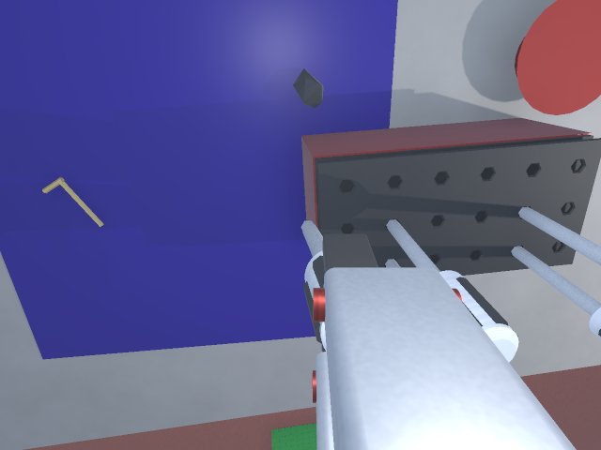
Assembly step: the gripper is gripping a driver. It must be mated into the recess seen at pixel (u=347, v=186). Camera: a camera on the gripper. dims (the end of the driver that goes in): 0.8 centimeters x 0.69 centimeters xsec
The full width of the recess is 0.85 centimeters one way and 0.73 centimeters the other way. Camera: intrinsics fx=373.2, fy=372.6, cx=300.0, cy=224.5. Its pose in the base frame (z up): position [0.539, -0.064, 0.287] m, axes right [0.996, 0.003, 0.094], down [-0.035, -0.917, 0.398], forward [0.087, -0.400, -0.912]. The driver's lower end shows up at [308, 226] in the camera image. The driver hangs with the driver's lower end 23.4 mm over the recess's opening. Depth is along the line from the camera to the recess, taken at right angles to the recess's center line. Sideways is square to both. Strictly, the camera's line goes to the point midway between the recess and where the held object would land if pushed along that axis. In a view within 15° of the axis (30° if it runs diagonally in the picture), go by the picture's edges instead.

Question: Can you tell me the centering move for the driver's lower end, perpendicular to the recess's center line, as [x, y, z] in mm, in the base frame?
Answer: [26.1, 15.0, 0.0]
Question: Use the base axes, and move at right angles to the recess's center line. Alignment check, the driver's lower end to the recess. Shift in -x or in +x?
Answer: +x
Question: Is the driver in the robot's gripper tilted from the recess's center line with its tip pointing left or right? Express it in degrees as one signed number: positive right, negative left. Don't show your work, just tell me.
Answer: -5
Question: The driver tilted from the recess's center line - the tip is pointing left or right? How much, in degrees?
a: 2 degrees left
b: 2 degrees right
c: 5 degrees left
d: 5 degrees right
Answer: c
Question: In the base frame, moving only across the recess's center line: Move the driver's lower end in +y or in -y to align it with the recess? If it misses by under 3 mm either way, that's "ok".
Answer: +y
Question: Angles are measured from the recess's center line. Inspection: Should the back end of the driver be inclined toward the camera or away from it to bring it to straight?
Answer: The back end should be inclined 11° away from the camera.
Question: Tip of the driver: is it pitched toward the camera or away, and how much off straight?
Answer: Away, 11°
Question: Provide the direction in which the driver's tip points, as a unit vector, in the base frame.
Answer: [0.01, -0.21, -0.98]
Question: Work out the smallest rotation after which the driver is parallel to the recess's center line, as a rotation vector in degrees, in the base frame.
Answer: [12, 0, 0]
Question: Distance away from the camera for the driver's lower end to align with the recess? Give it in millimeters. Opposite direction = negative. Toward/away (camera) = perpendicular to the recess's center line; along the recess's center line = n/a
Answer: -2.6
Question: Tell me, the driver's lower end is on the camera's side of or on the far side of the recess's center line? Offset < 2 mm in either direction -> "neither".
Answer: far side
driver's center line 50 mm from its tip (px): [320, 250]
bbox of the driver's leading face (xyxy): [302, 221, 313, 232]
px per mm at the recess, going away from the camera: 1.5
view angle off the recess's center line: 22 degrees
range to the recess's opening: 22.8 cm
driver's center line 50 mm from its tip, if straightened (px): [321, 273]
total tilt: 12 degrees
